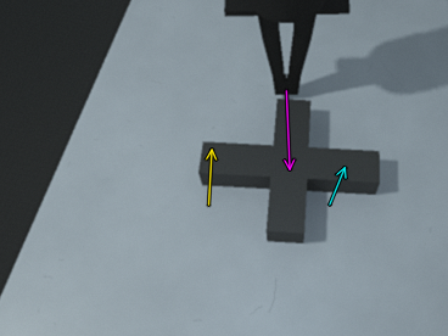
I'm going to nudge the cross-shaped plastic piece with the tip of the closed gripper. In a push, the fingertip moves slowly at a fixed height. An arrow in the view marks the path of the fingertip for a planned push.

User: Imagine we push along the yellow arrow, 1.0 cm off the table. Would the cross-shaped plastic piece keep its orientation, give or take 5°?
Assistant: No.

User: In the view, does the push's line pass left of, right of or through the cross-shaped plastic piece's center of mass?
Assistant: Left of it

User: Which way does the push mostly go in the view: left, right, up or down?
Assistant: up

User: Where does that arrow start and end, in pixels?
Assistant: From (208, 205) to (211, 149)
